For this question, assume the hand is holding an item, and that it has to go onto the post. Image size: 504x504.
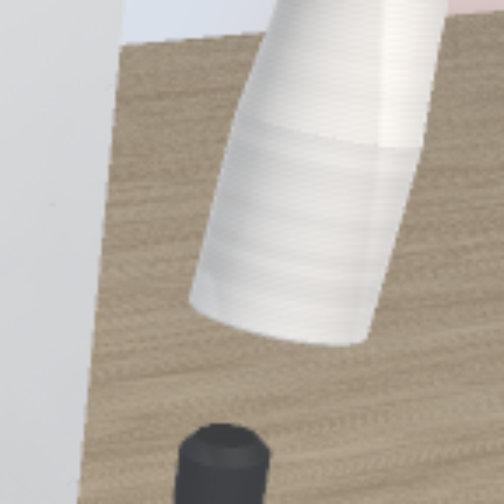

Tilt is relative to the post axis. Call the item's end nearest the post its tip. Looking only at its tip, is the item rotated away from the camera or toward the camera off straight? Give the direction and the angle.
Toward the camera, 8°
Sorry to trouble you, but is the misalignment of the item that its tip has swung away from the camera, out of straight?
No
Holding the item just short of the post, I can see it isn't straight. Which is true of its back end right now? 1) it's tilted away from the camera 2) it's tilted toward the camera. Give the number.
1
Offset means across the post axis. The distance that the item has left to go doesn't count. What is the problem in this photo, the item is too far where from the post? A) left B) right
B
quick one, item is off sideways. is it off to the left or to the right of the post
to the right
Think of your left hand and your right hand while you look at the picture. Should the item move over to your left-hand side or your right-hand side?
It should move over to the left-hand side.
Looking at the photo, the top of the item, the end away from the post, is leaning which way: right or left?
right
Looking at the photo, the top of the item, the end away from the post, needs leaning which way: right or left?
left
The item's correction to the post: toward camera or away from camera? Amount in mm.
Toward camera, 4 mm.
